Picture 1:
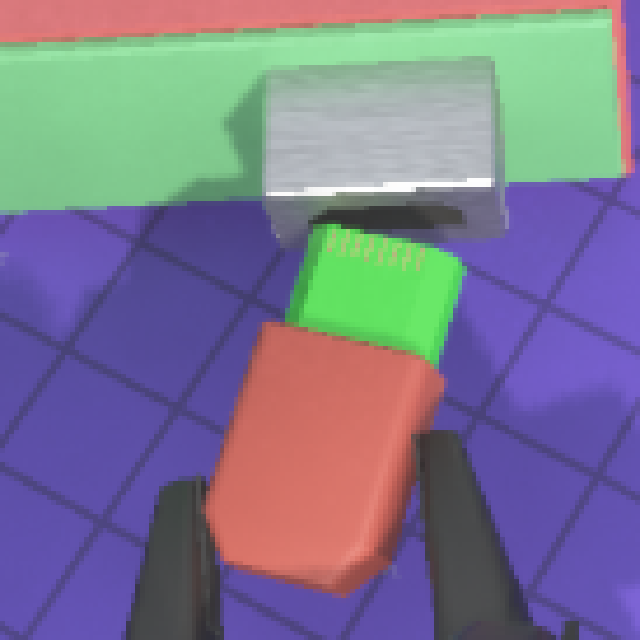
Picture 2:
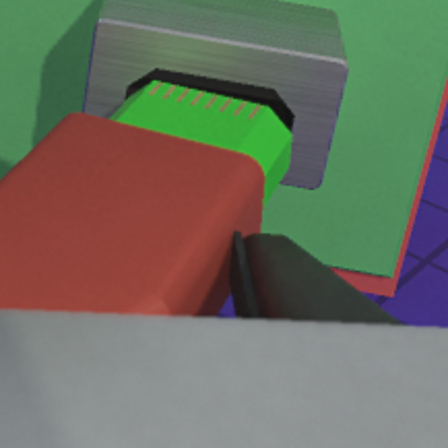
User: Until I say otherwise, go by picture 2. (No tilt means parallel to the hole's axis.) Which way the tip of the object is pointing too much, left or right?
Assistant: It points too much to the right.

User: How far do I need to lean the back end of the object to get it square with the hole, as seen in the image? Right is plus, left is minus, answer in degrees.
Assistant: 19°

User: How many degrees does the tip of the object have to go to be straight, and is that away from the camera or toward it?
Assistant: 6°, away from the camera

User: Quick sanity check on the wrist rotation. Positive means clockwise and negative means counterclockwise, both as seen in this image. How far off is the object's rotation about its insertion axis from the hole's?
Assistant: -6°

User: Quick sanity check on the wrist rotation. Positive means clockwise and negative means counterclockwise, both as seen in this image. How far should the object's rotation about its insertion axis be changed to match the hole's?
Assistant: 6°

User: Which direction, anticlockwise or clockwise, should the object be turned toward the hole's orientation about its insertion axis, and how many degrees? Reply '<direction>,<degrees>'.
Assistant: clockwise,6
